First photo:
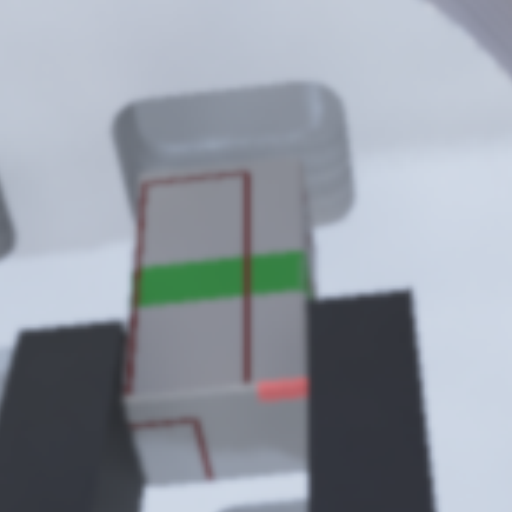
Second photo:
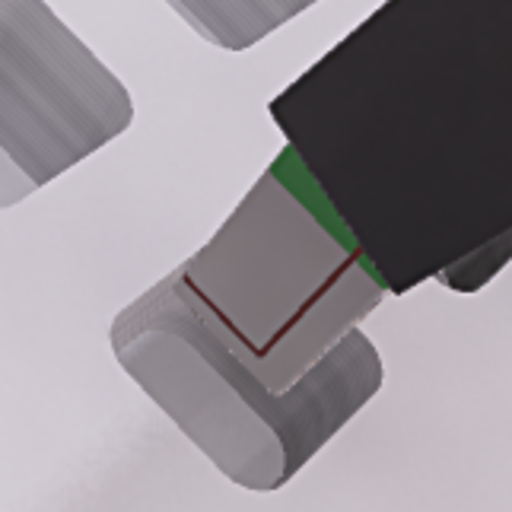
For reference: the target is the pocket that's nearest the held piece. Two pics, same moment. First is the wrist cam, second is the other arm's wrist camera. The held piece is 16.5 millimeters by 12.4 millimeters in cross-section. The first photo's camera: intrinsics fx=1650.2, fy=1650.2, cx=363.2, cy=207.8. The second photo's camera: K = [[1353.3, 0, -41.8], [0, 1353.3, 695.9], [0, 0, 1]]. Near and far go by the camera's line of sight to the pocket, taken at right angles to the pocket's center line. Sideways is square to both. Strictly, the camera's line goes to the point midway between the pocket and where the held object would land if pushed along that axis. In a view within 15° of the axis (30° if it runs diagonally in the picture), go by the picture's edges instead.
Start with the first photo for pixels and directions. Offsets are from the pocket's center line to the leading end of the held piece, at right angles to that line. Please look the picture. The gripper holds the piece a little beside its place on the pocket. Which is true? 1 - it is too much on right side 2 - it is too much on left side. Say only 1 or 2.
2

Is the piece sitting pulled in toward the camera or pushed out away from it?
Pushed out away from the camera, 1.9 mm.
